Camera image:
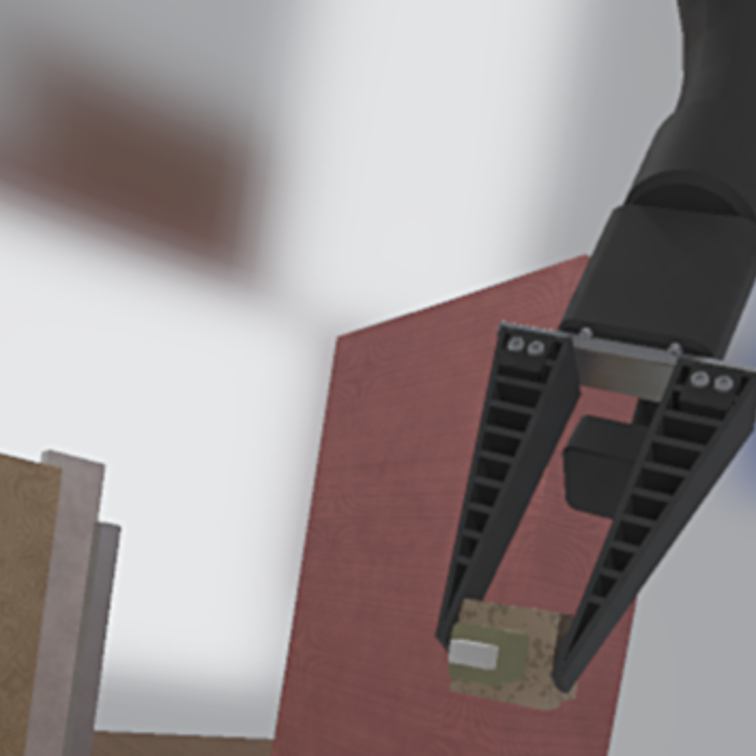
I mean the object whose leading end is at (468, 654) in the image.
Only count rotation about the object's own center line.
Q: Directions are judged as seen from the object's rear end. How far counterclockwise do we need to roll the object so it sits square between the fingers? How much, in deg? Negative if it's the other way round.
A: 8
